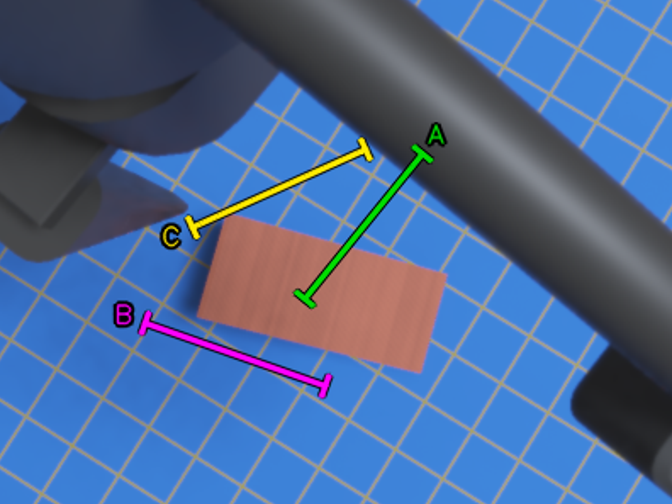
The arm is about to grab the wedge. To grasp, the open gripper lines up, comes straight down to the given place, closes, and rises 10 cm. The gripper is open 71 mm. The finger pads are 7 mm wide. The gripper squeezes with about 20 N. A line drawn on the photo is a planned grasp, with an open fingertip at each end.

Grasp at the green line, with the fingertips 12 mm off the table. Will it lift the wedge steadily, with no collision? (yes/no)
no
